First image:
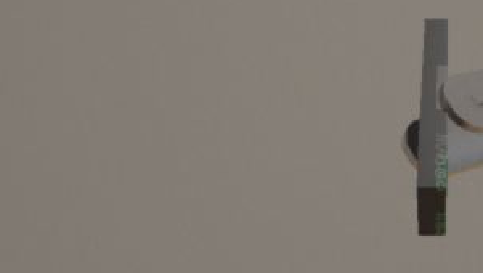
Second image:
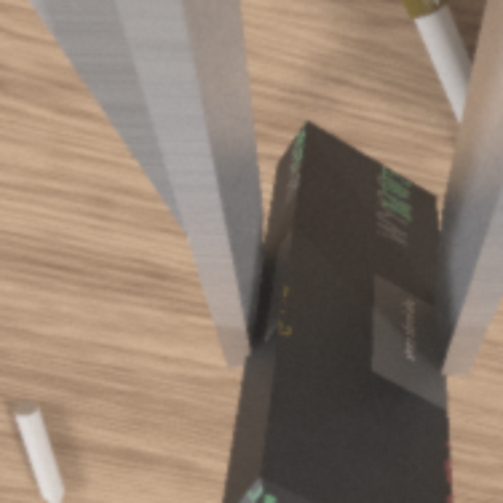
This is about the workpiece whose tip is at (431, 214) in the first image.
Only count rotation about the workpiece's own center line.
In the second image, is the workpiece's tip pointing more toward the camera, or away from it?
away
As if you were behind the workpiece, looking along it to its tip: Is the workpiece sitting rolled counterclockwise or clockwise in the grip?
clockwise
